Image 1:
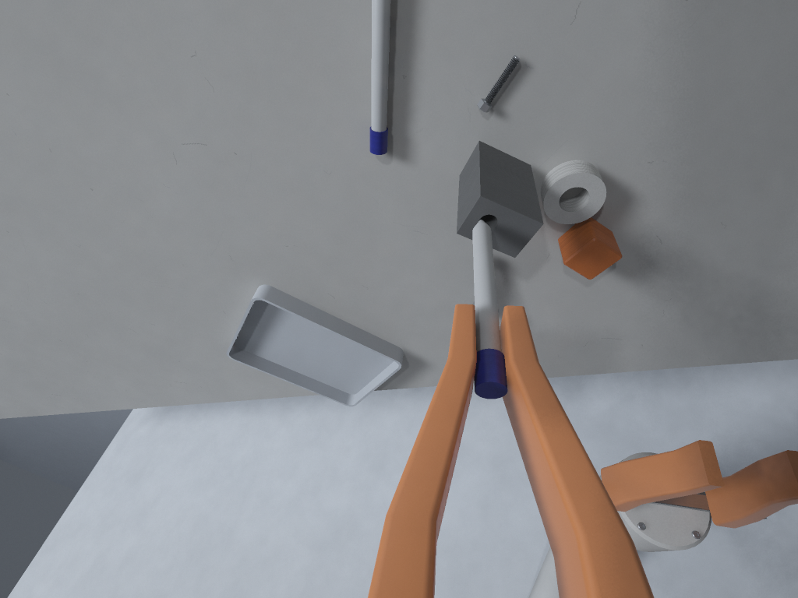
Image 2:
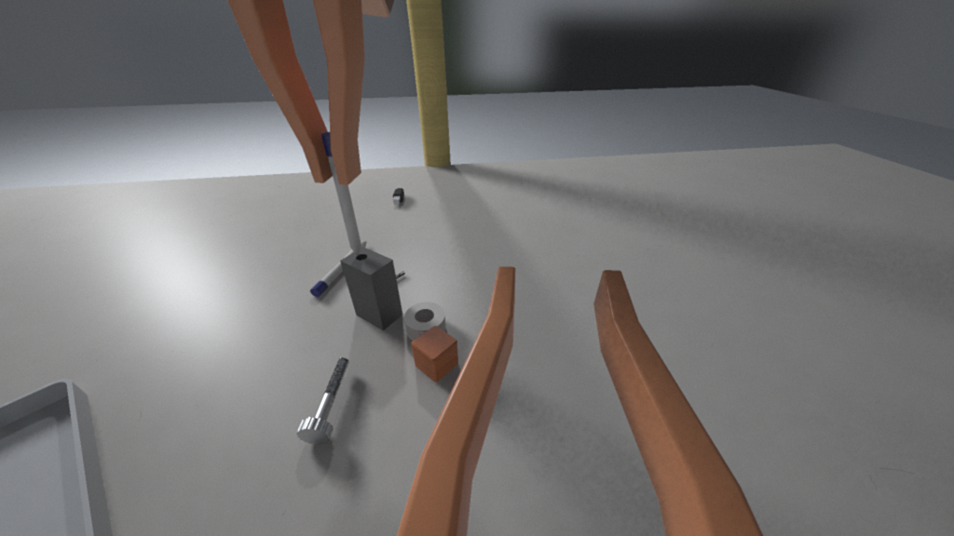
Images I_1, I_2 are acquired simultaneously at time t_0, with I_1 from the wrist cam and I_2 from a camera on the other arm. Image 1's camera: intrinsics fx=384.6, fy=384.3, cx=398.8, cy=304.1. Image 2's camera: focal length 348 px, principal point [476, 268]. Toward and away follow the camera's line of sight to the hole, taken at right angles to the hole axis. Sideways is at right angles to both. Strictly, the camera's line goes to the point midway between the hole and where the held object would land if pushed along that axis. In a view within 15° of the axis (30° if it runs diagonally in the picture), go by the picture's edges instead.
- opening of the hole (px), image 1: [488, 222]
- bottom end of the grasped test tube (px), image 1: [481, 221]
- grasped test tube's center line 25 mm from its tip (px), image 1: [483, 254]
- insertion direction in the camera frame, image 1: [0.13, -0.72, 0.68]
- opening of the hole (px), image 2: [361, 257]
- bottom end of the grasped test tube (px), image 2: [357, 254]
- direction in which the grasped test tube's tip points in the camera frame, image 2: [-0.01, 0.80, 0.60]
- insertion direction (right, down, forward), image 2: [0.01, 0.80, 0.60]
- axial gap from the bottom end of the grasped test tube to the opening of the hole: 1 mm
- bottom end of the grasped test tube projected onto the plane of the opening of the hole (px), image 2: [358, 255]
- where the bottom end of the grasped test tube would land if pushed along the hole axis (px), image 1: [481, 220]
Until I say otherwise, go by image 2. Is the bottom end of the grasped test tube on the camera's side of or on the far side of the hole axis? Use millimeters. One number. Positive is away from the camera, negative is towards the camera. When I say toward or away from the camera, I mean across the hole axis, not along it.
3
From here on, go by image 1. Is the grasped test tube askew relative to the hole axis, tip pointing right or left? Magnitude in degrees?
1° left
